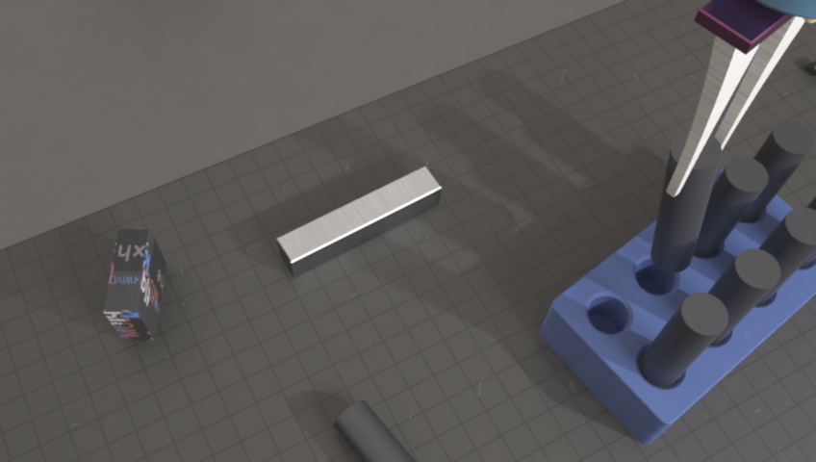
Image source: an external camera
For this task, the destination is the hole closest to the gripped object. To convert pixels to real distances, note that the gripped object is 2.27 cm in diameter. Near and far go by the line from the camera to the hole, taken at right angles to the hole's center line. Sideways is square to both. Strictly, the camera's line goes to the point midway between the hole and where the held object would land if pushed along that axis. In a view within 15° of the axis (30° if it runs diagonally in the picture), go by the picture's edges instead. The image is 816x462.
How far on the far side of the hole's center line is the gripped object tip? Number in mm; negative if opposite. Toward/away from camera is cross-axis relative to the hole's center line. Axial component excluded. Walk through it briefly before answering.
Leading end at [671, 255], hole at [656, 275]
Gap along the axis ≈ 24.8 mm
Pushed straight in, it lands at [658, 275]
Its miss has a component of 0.9 px to the far side
Scale that way ≈ 1.43 px/mm
Offset = 0.9 / 1.43 = 0.6 mm
Answer: 0.6
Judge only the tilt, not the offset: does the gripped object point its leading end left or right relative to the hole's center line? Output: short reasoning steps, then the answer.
Leading end at [671, 255]
50 mm back along its center line: [682, 208]
If it were straight, that would be at [701, 209]
The difference has a component of 16.9 px left
At about 2.01 px/mm, that's 16.9 / 2.01 = 8.4 mm
Its tail end leans asin(8.4 / 50) = 10° that way, so its leading end points right
Answer: right
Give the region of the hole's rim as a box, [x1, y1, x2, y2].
[636, 257, 676, 293]
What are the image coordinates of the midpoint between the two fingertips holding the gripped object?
[690, 177]
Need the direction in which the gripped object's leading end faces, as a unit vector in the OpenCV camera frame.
[0.15, 0.52, 0.84]
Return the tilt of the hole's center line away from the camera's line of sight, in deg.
32
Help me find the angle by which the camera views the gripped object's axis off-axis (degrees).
30
